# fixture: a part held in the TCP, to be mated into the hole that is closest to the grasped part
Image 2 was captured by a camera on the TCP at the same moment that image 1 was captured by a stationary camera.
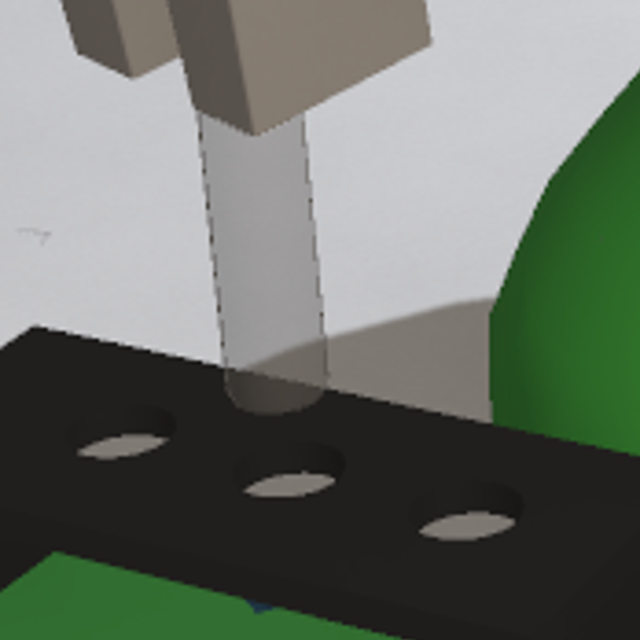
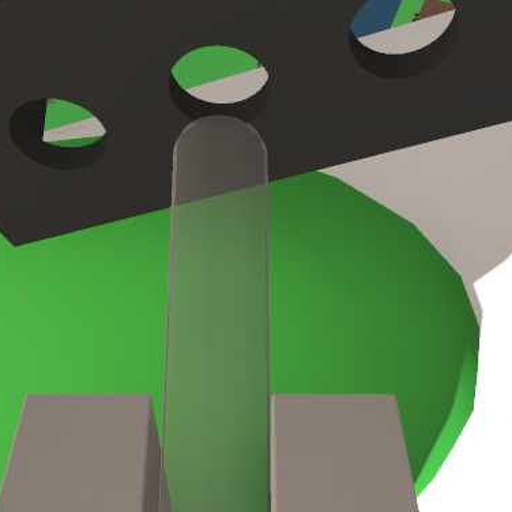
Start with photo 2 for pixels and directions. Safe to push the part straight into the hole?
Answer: Yes. It's lined up and straight, so slide it straight in.
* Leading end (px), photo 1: (278, 392)
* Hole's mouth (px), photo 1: (288, 468)
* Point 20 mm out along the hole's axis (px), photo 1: (268, 246)
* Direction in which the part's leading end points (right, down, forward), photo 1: [0.04, 0.95, 0.32]
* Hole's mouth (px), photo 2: (219, 88)
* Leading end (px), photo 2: (220, 147)
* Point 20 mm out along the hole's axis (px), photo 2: (216, 272)
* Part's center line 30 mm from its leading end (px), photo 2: (215, 457)
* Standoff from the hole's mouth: 7.0 mm
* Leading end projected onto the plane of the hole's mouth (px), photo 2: (221, 87)
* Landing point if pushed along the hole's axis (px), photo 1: (285, 468)
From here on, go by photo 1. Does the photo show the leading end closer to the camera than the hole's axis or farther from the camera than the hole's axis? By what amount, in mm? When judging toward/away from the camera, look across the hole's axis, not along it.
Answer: Farther, 0.1 mm
